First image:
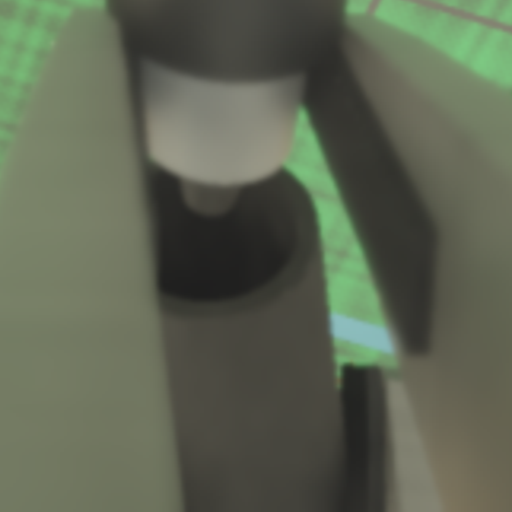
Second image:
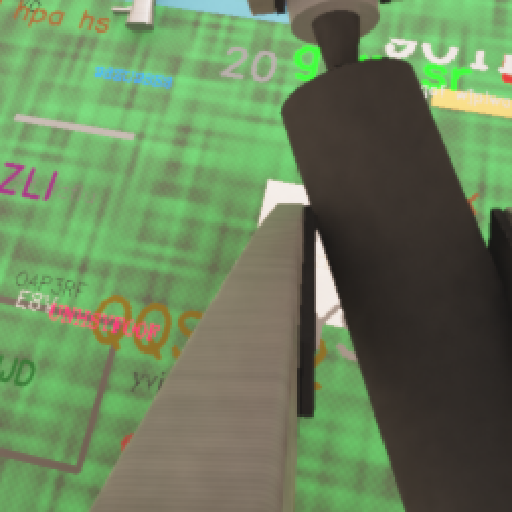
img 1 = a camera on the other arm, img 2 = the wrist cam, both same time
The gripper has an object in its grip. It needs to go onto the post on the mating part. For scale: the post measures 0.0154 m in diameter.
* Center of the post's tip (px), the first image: x=209, y=195
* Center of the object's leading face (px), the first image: x=207, y=223
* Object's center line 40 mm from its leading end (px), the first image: x=254, y=497
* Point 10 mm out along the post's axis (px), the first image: x=203, y=275
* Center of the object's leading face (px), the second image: x=347, y=92
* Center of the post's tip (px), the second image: x=343, y=70
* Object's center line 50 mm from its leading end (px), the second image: x=484, y=472
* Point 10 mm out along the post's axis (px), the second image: x=353, y=134
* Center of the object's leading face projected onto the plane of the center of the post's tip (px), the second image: x=343, y=70
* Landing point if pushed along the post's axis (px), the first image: x=210, y=195

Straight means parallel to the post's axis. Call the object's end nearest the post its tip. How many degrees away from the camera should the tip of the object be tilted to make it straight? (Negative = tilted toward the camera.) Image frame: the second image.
1.9°

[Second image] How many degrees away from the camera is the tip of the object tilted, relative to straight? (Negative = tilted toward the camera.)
-1.9°

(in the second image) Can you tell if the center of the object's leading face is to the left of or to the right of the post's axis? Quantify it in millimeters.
Right, 0.1 mm

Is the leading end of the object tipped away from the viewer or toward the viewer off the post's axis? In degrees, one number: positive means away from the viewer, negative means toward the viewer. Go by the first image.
-2.4

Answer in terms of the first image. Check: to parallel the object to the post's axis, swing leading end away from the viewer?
Yes
